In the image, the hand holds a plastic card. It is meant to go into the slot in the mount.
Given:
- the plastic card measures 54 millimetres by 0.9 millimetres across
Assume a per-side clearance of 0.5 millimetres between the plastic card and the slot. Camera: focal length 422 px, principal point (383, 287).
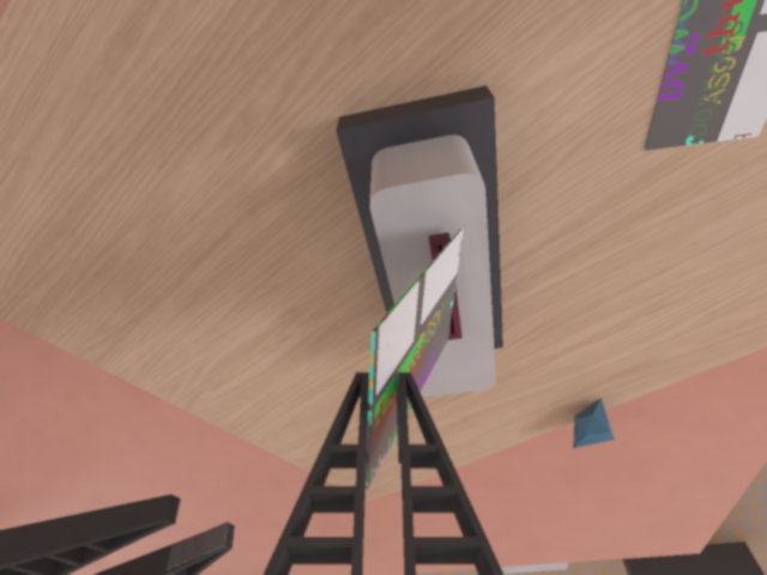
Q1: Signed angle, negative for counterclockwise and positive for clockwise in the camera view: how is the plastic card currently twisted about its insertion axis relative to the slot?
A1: 12°
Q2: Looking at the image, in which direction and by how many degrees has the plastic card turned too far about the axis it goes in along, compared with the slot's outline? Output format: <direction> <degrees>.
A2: clockwise 12
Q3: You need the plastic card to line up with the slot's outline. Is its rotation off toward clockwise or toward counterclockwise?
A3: It's off toward clockwise.
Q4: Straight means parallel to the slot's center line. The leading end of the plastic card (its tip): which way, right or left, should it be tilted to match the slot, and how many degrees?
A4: Left, 19°
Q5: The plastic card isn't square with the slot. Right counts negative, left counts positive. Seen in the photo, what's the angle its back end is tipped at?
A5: 19°
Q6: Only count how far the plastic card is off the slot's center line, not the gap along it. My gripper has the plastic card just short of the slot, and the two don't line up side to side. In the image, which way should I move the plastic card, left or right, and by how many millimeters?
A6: Left, 3.3 mm
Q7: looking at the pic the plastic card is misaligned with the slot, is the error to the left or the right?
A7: to the right
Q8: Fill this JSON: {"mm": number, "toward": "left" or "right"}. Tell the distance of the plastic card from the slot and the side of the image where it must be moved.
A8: {"mm": 3.3, "toward": "left"}
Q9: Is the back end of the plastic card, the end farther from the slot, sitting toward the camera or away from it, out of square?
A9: Toward the camera
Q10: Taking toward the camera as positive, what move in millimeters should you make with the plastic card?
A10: -9.4 mm
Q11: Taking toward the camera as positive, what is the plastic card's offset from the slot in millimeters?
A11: 9.4 mm
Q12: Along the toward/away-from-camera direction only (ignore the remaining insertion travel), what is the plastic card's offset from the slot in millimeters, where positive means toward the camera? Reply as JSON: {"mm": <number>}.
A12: {"mm": 9.4}
